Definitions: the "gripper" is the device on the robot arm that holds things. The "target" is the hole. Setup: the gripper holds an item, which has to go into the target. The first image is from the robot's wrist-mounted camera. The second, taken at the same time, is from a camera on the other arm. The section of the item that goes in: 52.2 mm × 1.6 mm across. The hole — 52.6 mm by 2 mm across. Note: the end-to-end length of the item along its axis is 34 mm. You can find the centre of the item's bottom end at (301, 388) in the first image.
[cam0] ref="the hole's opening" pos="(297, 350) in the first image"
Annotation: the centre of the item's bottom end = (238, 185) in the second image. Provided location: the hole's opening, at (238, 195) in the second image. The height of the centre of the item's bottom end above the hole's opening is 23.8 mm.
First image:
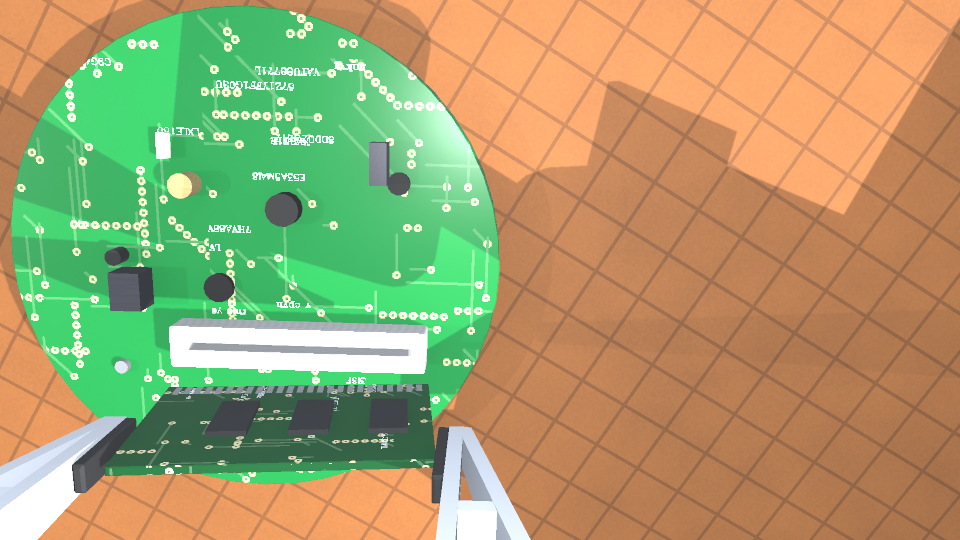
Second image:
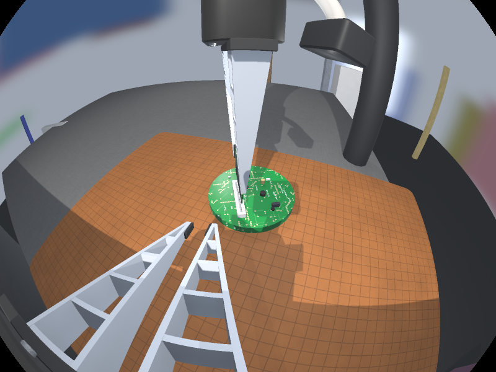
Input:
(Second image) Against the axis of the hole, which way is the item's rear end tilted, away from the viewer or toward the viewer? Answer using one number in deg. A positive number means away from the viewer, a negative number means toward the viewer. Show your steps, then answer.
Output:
If it were straight, the item would be seen about 47° from end-on
It's seen about 41° from end-on
Its rear end leans 47 - 41 = 6° toward the viewer, so its leading end points away from the viewer
So: -6
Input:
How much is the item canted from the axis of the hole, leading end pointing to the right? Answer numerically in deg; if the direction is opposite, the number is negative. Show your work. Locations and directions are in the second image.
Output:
Leading end at (238, 185)
10 mm back along its center line: (238, 179)
If it were straight, that would be at (238, 178)
The difference has a component of 0.1 px to the right
At about 0.9 px/mm, that's 0.1 / 0.9 = 0.1 mm
Its rear end leans asin(0.1 / 10) = 1° that way, so its leading end points to the left
So: -1
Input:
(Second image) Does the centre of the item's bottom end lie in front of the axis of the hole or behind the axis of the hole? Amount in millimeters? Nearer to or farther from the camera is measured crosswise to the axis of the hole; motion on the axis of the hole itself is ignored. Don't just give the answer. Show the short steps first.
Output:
The second image: leading end at (238, 185), hole at (238, 195)
The first image: leading end at (301, 388), hole at (297, 350)
Let g be the gap along the axis, d the offset away from the second image's camera, and s the offset to the right in the second image
s ≈ 0.7 mm
In the second image it looks 11.7 mm out along the axis: 0.7 g + 0.72 d = 11.7
In the first image it looks 5.5 mm across the axis (right is positive): -0.87 d - 0.5 s = 5.5
Solving: g = 23.6 mm, d = -6.7 mm
So: 6.7 mm in front
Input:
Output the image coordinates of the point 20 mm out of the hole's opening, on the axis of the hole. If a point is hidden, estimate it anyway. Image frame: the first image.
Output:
(273, 381)
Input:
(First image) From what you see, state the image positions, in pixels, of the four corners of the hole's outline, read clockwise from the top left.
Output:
(188, 343), (406, 349), (406, 357), (188, 350)
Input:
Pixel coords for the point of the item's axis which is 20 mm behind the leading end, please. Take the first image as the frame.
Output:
(287, 431)
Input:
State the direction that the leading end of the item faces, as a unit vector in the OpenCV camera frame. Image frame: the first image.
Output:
[-0.11, -0.22, 0.97]
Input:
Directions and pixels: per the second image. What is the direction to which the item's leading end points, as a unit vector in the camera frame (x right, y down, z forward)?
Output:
[-0.03, 0.65, 0.76]
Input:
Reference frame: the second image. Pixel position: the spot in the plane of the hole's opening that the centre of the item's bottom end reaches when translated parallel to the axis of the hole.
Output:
(239, 199)
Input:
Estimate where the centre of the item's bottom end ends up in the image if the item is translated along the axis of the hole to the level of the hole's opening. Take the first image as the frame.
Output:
(326, 351)
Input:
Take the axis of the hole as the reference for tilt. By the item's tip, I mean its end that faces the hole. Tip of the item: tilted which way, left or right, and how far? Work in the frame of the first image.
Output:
6° to the left
